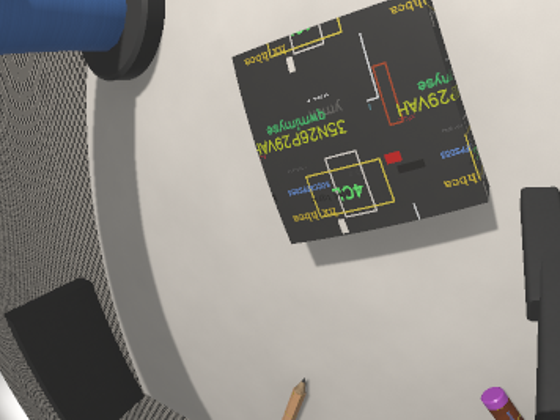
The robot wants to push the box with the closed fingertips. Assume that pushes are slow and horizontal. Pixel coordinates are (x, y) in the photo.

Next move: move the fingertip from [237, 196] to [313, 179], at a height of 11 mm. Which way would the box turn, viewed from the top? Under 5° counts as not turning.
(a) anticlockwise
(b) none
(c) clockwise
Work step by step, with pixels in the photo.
In the photo, it goes mostly right.
The center of mass is at [355, 124].
The push's line passes below the center of mass.
Pushing right, below the center of mass, turns it counterclockwise.
Answer: a
